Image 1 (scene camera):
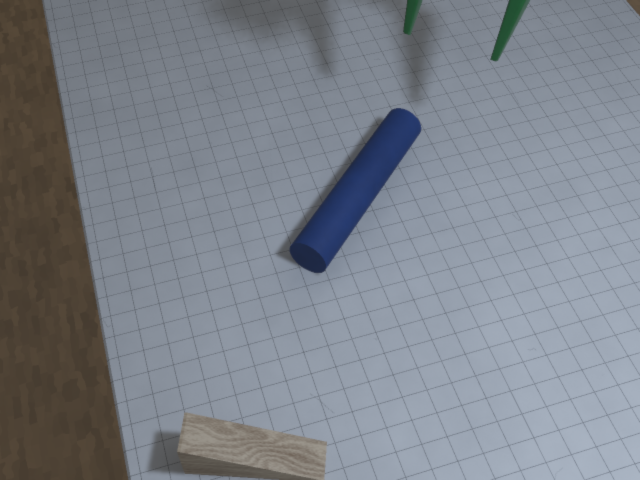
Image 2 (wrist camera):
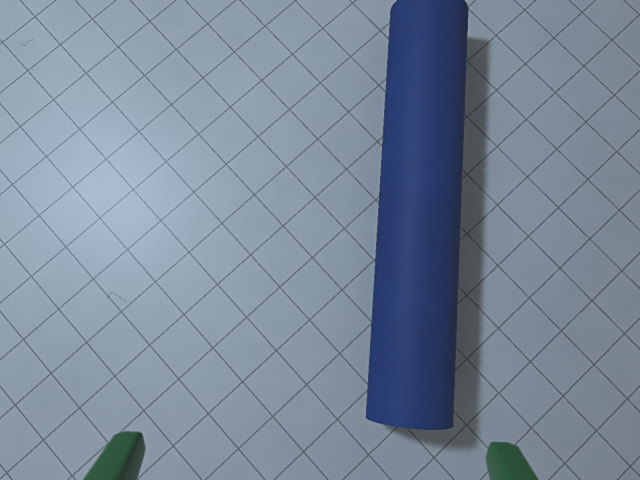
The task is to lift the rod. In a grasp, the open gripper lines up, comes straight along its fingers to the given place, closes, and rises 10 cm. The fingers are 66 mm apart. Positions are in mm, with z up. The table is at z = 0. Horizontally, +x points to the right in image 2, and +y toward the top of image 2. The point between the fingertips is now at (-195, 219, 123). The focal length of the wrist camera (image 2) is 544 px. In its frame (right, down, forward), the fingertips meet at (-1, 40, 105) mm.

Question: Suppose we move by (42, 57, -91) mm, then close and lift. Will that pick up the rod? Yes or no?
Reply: No

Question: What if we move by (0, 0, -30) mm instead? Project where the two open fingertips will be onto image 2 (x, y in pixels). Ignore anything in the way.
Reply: (183, 415) and (449, 423)

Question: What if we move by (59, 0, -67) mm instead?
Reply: (398, 396) and (609, 402)

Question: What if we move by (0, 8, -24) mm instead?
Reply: (177, 384) and (454, 392)

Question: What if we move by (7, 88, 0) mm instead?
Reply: (196, 16) and (499, 25)

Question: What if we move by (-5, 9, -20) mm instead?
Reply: (151, 380) and (437, 388)

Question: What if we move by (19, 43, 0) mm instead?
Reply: (246, 221) and (569, 230)
